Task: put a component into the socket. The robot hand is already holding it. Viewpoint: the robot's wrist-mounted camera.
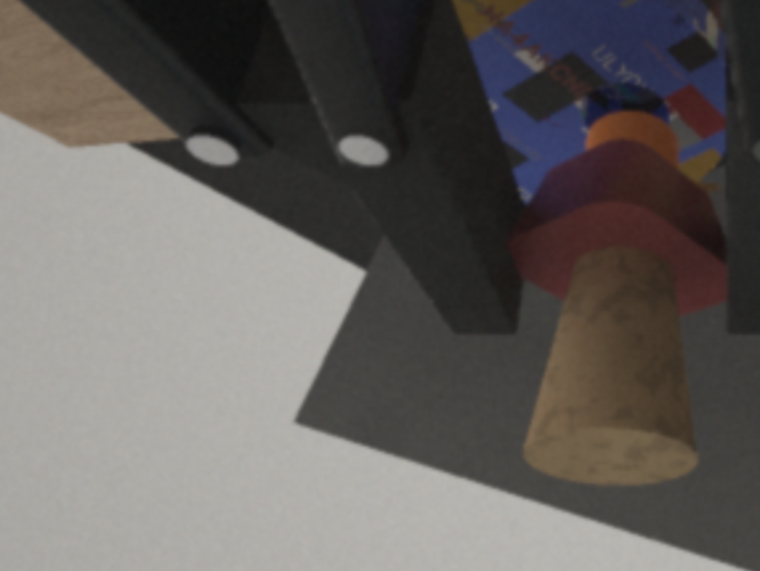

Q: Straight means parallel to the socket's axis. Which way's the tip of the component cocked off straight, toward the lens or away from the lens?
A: Toward
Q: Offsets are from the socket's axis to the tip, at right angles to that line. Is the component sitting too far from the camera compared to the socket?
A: No
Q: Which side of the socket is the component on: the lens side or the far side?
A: the lens side
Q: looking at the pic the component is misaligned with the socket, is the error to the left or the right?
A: to the right
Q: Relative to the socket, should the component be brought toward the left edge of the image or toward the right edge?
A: It should be brought toward the left edge.
